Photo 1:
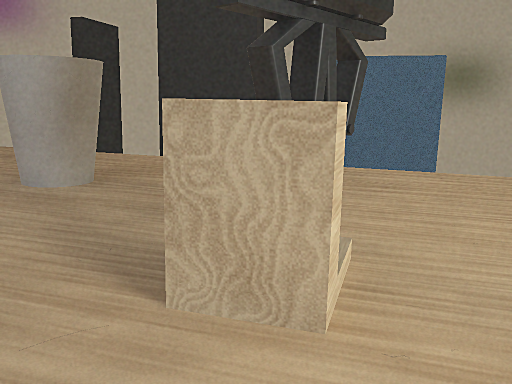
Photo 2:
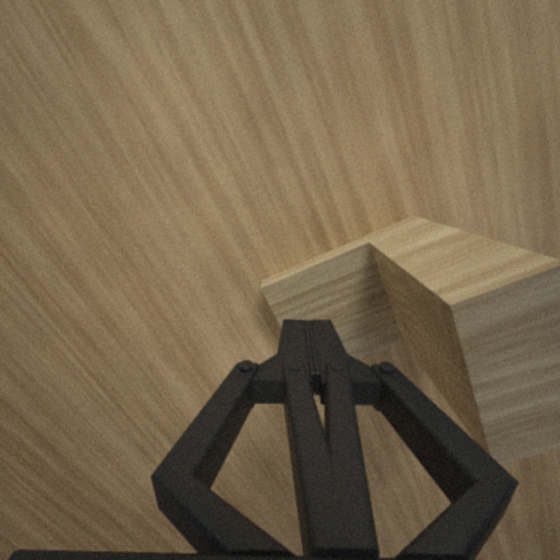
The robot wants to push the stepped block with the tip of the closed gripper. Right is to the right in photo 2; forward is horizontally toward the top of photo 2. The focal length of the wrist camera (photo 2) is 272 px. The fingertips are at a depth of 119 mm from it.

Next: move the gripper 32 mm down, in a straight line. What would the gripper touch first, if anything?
The stepped block

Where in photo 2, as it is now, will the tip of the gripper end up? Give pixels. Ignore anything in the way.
[302, 298]

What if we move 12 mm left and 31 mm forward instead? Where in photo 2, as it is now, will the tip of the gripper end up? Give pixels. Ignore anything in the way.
[280, 259]

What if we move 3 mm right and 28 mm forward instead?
[315, 267]
